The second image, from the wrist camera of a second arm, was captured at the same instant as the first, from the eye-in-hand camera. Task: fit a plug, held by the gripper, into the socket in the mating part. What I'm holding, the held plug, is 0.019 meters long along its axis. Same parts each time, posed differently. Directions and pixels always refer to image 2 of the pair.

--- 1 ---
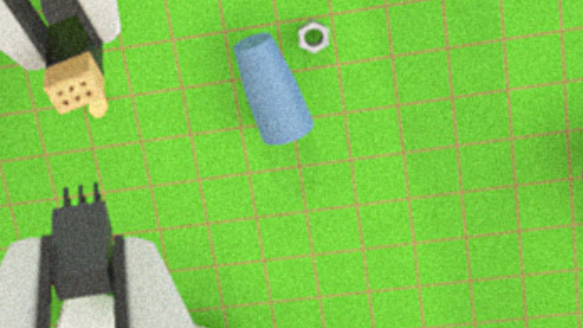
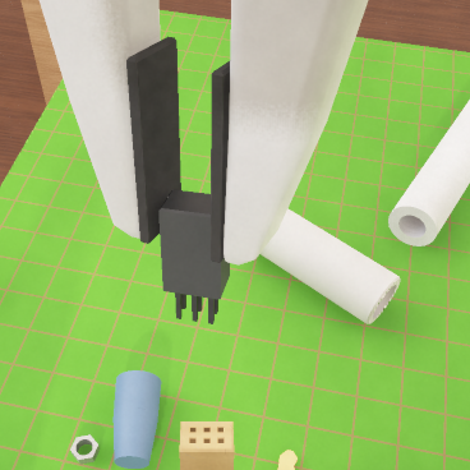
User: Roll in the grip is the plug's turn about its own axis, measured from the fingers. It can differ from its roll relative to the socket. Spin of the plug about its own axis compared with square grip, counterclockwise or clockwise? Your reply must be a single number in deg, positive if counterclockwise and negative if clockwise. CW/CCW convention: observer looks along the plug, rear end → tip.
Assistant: 12
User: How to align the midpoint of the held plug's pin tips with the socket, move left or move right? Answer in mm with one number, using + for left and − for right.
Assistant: -1.5
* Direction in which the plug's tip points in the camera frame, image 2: [0.00, 0.77, 0.64]

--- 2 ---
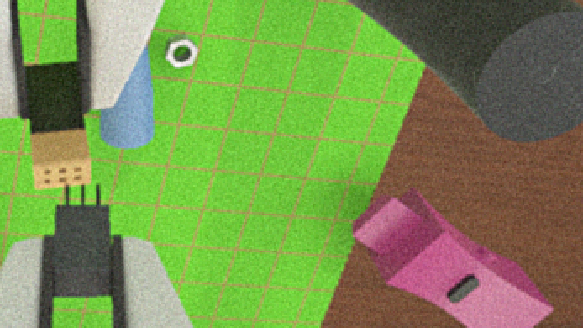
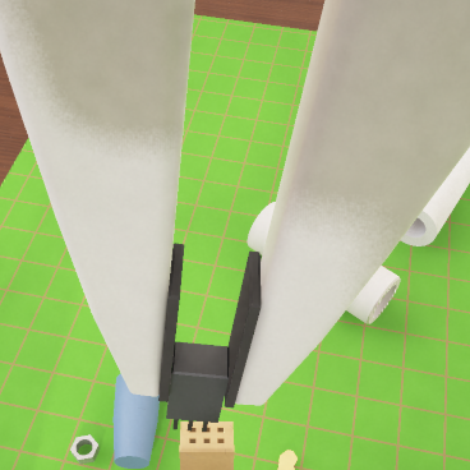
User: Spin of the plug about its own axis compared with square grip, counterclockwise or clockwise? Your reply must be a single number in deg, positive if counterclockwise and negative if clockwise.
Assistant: 0
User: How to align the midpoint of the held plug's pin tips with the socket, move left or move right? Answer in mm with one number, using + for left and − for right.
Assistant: -3.0
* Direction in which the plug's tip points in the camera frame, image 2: [-0.11, 0.62, 0.78]

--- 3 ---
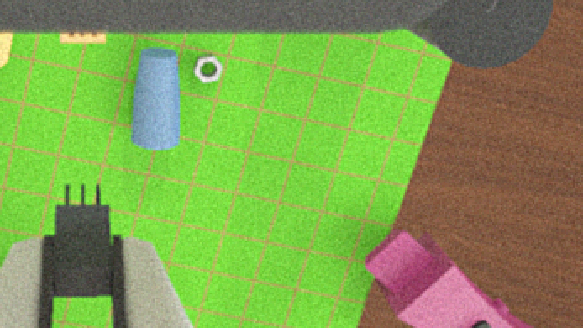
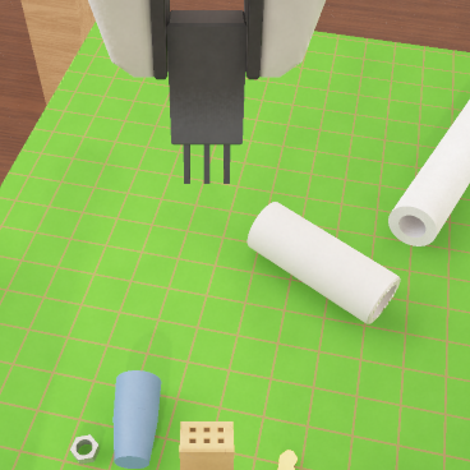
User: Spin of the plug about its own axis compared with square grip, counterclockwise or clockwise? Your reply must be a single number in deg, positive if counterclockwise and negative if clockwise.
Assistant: 0
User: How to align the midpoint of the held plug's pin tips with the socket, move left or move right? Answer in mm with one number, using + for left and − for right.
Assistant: 0.0
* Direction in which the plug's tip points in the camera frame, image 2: [0.00, 0.77, 0.64]

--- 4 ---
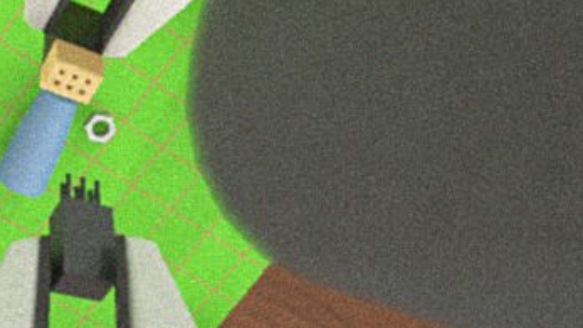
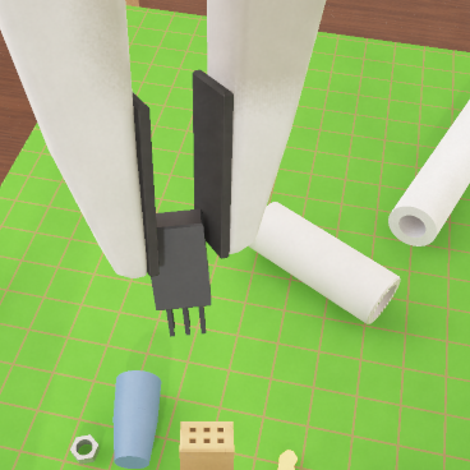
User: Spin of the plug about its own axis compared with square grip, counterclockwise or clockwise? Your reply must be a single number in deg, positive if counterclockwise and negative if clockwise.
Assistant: -23
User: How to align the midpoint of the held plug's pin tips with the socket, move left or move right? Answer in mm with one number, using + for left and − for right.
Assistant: -3.0
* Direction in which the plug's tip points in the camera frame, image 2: [0.09, 0.84, 0.53]

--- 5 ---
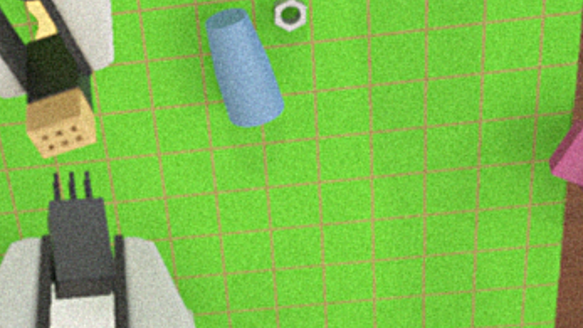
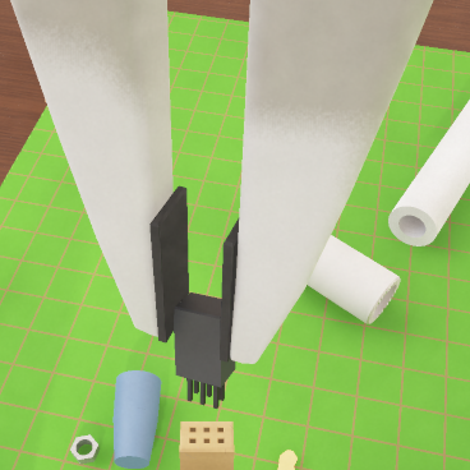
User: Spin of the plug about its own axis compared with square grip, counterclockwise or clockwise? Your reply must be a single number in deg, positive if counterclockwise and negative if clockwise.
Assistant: -5
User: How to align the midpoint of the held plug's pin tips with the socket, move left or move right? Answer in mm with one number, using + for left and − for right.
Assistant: -0.1
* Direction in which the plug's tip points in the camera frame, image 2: [0.01, 0.86, 0.51]
